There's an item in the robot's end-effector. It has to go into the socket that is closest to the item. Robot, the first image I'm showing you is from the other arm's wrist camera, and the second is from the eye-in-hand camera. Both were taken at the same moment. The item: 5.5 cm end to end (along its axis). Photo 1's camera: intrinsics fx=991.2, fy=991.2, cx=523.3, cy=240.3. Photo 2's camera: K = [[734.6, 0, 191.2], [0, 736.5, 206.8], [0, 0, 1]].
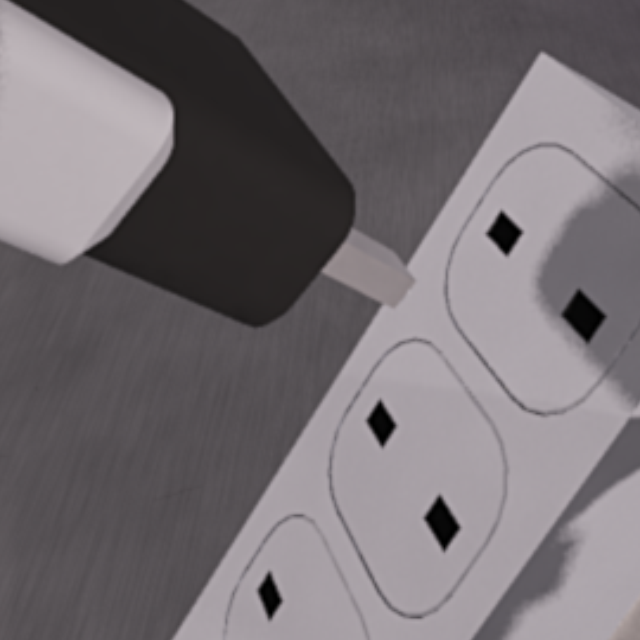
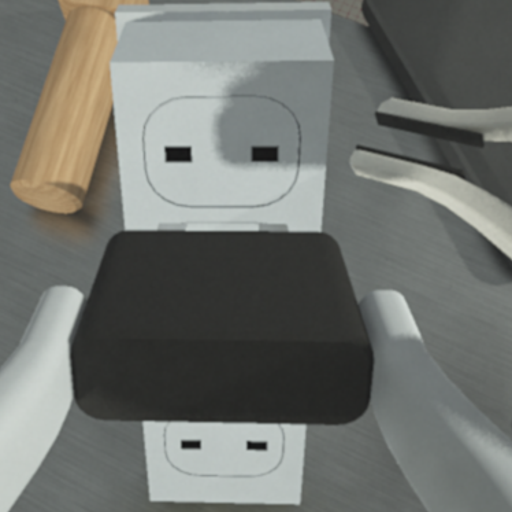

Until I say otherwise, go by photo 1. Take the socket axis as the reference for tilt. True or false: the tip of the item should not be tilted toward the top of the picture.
False
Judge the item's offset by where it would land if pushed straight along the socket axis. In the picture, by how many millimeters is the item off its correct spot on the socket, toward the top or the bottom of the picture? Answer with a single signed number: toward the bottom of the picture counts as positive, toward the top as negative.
+3.1 mm
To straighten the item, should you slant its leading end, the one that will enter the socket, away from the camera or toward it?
toward
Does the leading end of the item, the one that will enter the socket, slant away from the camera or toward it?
away
